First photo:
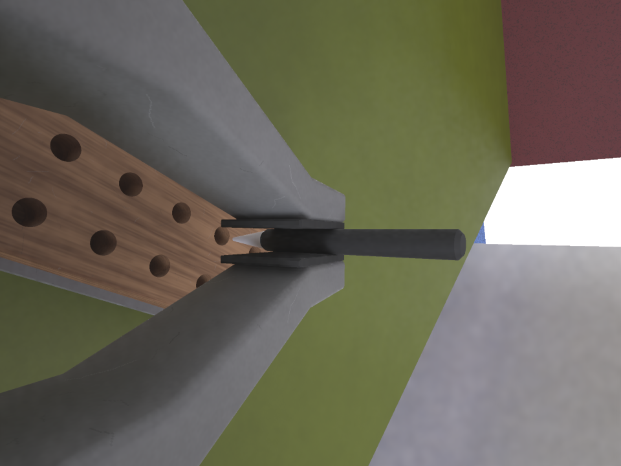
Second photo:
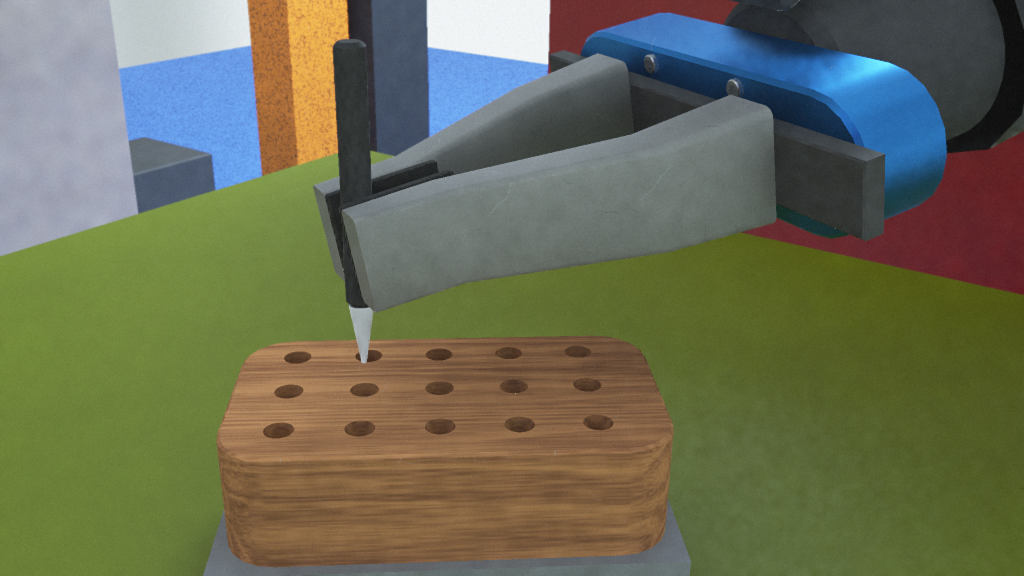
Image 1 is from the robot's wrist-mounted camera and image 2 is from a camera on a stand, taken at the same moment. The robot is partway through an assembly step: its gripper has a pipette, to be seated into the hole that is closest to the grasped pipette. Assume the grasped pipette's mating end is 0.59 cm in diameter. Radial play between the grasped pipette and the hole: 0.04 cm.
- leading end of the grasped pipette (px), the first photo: [233, 239]
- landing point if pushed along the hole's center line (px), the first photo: [220, 238]
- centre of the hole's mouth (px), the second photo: [364, 389]
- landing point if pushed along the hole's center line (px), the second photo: [365, 387]
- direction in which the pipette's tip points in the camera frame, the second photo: [-0.01, 0.92, 0.39]
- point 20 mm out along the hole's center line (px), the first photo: [263, 236]
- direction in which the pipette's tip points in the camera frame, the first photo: [-0.81, -0.01, 0.59]
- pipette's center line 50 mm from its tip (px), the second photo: [354, 154]
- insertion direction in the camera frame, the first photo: [-0.81, -0.01, 0.59]
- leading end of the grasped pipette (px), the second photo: [364, 362]
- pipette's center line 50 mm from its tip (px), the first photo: [365, 242]
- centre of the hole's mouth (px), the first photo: [222, 235]
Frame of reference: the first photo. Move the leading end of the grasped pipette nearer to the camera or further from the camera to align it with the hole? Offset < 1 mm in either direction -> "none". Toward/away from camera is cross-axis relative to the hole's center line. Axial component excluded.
none
